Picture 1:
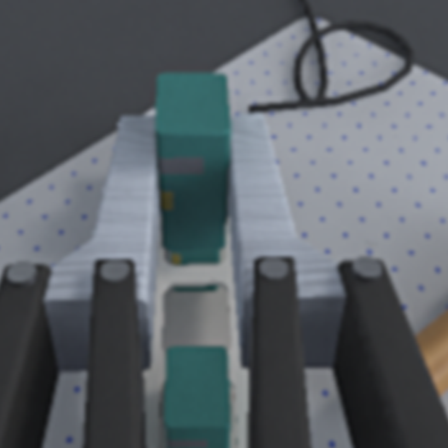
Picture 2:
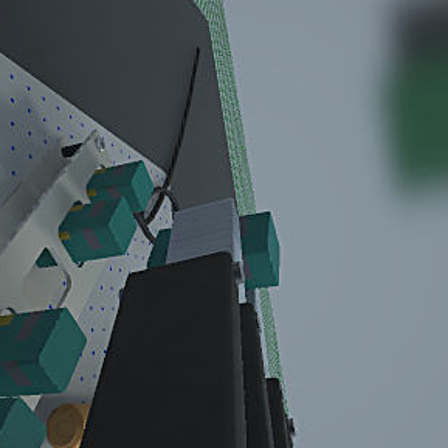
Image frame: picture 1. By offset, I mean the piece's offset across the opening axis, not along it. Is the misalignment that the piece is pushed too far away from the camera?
Yes
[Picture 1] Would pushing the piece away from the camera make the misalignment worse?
Yes
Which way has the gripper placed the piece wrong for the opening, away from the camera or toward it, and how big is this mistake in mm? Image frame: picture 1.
Away from the camera, 2 mm.
